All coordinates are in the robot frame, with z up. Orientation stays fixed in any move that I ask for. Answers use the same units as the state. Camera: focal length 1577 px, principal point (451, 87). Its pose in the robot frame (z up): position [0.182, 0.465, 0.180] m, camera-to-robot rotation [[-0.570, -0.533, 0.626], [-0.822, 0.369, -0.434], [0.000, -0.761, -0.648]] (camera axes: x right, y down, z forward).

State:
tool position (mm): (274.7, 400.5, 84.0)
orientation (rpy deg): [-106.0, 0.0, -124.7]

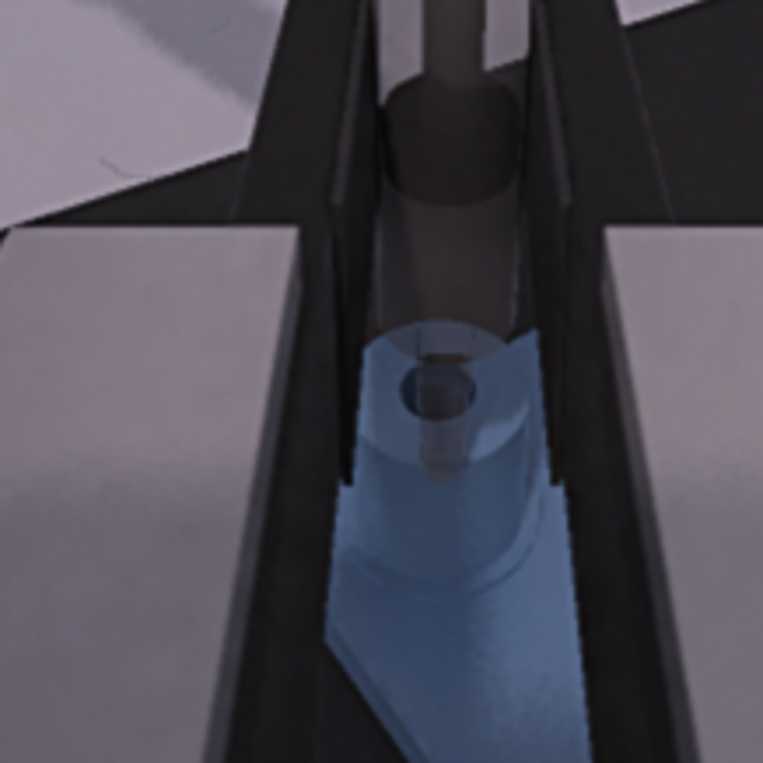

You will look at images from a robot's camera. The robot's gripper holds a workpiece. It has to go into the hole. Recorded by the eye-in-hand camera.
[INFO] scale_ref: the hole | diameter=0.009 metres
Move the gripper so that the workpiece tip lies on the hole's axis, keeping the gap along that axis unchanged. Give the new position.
(284.2, 394.6, 84.0)

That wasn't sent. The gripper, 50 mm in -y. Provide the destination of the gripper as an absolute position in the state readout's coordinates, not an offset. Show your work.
Now at (274.7, 400.5, 84.0)
Move by (0.0, -50.0, 0.0)
x: 274.7 + 0.0 = 274.7
y: 400.5 - 50.0 = 350.5
z: 84.0 + 0.0 = 84.0
=> (274.7, 350.5, 84.0)
